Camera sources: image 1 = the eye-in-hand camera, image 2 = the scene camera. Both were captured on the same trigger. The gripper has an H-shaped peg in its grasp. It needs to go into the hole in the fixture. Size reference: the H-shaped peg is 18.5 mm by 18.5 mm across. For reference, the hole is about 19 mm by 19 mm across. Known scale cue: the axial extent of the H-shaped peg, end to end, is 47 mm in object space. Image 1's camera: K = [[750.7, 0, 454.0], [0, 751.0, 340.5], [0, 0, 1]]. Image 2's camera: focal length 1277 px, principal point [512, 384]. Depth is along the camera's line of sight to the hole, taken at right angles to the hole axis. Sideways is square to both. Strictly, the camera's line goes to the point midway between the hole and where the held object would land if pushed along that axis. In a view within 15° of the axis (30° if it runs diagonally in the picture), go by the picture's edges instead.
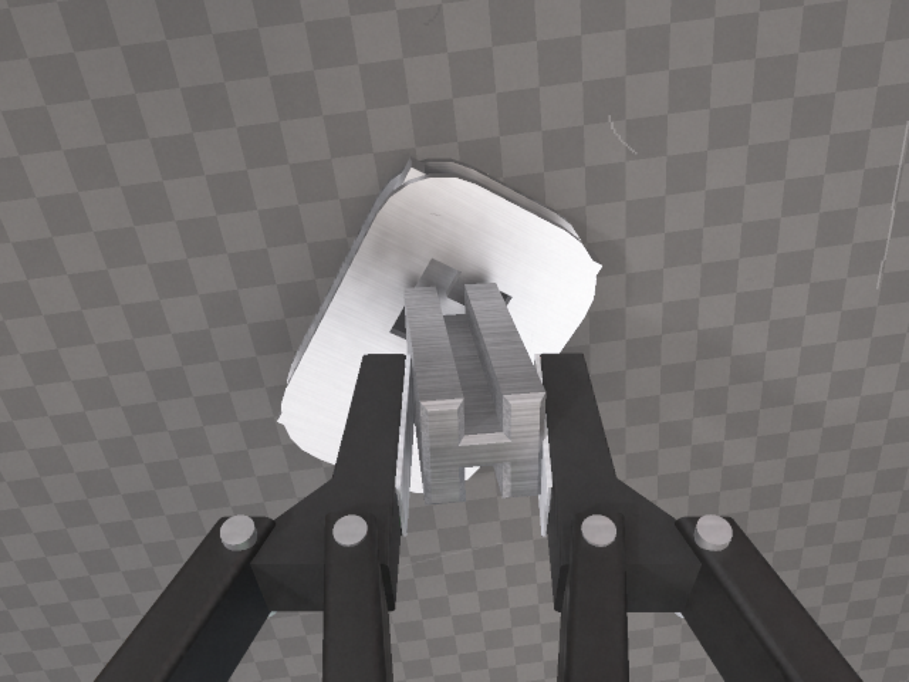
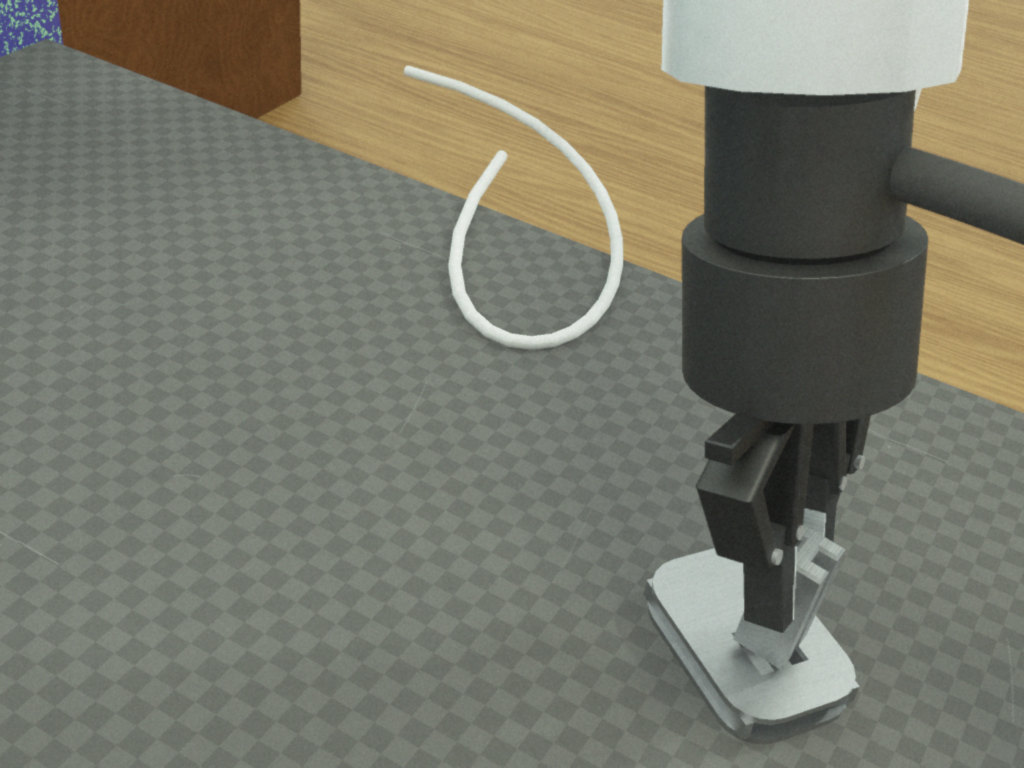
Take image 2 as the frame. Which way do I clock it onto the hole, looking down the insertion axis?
Clockwise

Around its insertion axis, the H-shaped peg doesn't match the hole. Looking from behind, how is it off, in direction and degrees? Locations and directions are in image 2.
Counter-clockwise by 29.8°

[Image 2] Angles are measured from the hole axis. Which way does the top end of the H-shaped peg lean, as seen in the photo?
Right

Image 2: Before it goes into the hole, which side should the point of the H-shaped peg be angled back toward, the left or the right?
It should be angled back toward the right.

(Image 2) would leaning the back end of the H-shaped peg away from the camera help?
yes

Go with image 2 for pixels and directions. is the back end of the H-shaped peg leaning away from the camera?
no

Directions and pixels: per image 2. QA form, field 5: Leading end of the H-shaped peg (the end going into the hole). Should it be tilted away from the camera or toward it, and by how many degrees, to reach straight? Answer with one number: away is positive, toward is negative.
-3.6°

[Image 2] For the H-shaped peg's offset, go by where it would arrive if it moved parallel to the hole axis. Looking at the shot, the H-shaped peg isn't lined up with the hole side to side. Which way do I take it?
Right

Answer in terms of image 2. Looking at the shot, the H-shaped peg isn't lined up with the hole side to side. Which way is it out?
Left
